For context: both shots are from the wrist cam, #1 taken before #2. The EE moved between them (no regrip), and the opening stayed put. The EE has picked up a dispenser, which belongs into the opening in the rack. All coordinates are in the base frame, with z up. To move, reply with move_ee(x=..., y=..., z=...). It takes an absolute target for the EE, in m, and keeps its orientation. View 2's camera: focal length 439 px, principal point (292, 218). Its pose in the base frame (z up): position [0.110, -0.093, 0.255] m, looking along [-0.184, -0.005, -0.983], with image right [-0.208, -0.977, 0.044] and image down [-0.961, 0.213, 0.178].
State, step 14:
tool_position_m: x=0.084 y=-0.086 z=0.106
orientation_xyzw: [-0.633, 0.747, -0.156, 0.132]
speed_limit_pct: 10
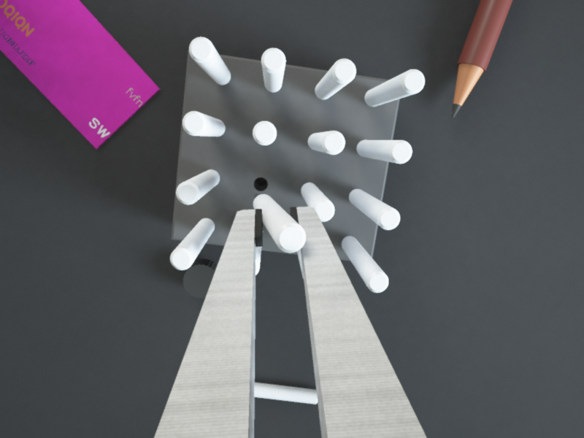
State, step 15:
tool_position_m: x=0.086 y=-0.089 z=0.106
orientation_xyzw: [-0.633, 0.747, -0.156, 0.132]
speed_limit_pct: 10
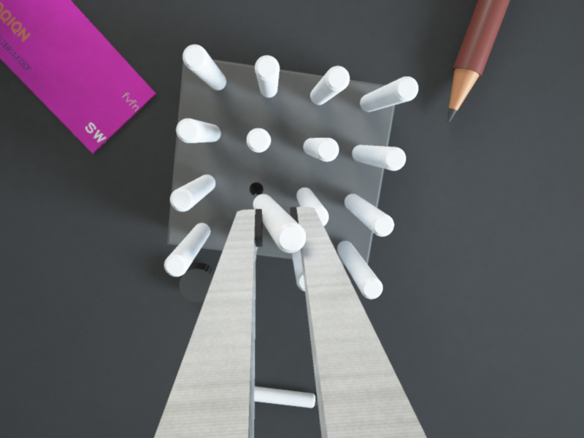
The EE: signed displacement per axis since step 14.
x=0.002 y=-0.003 z=0.000
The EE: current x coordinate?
0.086 m
